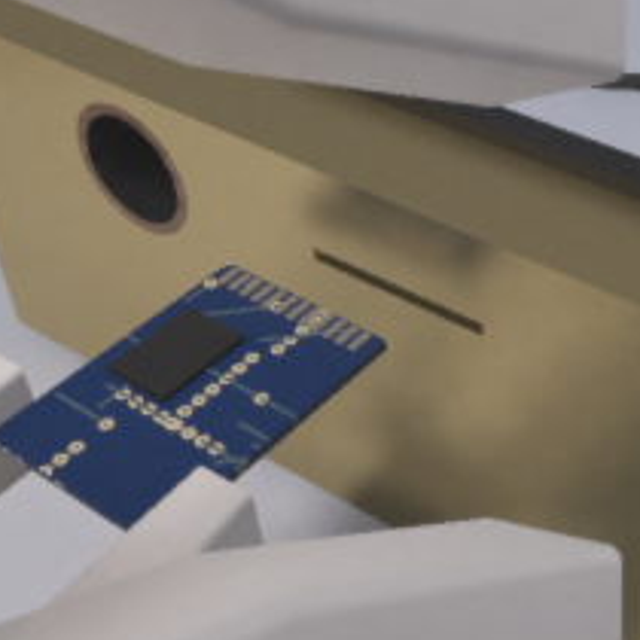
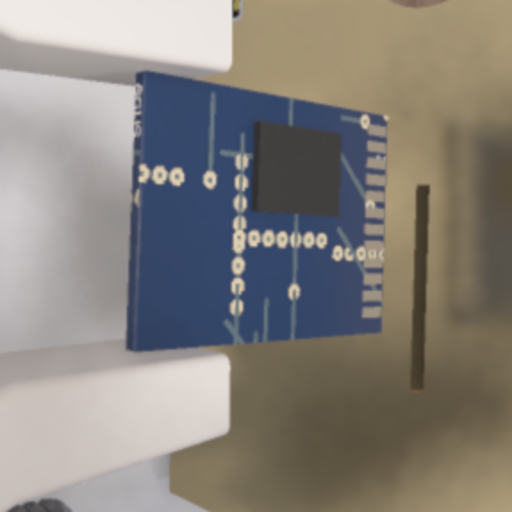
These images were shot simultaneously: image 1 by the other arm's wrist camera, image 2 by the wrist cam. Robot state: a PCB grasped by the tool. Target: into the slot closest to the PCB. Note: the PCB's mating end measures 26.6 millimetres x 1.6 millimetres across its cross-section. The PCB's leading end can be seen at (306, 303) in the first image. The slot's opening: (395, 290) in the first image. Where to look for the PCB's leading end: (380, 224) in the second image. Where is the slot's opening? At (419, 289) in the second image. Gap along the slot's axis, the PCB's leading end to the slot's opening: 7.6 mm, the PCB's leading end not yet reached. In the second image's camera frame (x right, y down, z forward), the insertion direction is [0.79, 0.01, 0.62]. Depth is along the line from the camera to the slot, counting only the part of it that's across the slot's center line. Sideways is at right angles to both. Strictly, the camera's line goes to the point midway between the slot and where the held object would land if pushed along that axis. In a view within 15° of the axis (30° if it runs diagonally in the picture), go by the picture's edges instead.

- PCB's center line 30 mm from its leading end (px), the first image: (122, 447)
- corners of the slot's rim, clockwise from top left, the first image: (312, 247), (483, 324), (483, 336), (314, 259)
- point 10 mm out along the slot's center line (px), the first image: (345, 335)
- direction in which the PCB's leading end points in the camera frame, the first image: [0.58, -0.53, 0.62]
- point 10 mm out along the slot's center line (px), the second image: (371, 293)
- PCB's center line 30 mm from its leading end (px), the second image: (196, 213)
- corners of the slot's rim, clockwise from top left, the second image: (416, 184), (429, 184), (423, 394), (410, 391)
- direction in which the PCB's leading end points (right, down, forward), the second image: [0.78, 0.05, 0.62]
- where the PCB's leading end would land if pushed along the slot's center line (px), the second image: (416, 223)
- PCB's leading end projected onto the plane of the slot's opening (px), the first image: (344, 271)
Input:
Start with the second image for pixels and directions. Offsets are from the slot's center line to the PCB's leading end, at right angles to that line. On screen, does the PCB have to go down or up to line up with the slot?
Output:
Down
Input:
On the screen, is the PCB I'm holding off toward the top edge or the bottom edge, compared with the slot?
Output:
top
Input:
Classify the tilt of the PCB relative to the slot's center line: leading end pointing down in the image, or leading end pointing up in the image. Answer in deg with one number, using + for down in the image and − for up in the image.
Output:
2.1
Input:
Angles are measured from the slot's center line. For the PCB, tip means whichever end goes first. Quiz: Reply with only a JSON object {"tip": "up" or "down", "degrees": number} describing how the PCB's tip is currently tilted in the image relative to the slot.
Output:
{"tip": "down", "degrees": 2.1}
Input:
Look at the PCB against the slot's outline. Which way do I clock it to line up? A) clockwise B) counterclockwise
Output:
A
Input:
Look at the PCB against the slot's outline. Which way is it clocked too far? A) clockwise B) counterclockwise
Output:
B
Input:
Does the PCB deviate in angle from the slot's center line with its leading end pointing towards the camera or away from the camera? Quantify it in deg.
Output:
away, 0.3°
